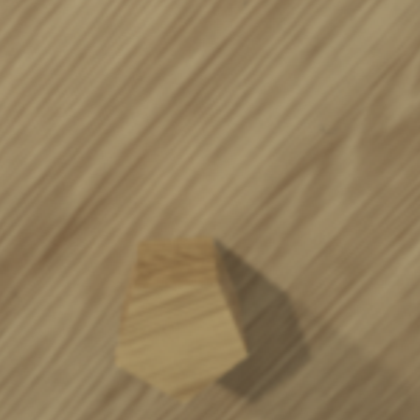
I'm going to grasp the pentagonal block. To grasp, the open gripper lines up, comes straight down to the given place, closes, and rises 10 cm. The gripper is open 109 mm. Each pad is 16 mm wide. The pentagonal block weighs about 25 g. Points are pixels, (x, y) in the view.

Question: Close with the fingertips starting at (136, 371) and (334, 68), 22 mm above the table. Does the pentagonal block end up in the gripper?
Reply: Yes.
